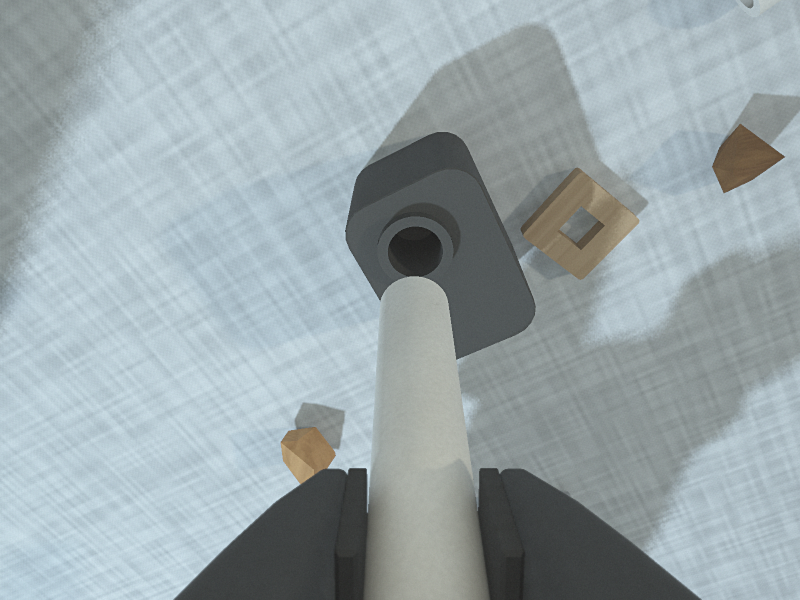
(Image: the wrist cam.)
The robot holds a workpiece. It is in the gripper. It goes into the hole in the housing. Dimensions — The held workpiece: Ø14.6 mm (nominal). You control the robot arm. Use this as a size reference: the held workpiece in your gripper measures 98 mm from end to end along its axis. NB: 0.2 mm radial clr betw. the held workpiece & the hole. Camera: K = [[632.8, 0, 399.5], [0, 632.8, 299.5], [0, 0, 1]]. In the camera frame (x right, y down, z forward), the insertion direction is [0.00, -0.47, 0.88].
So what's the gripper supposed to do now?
Move the workpiece 0.0009 m right and 0.0052 m to the far side. Then slide it straight in.

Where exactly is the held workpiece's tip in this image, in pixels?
(414,307)

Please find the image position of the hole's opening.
(415,252)

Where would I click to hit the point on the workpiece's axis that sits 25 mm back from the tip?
(416,374)

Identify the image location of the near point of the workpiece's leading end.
(412,276)

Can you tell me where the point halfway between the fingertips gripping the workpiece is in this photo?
(422,519)

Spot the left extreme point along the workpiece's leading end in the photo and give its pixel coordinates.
(380,308)

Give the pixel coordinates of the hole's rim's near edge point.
(414,226)

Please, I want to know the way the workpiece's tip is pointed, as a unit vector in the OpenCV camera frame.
[0.00, -0.47, 0.88]

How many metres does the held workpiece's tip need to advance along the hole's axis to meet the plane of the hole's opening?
0.0406 m

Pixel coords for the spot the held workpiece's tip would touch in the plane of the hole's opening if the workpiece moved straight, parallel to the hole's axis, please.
(411,234)

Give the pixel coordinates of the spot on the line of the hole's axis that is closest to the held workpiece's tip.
(419,327)
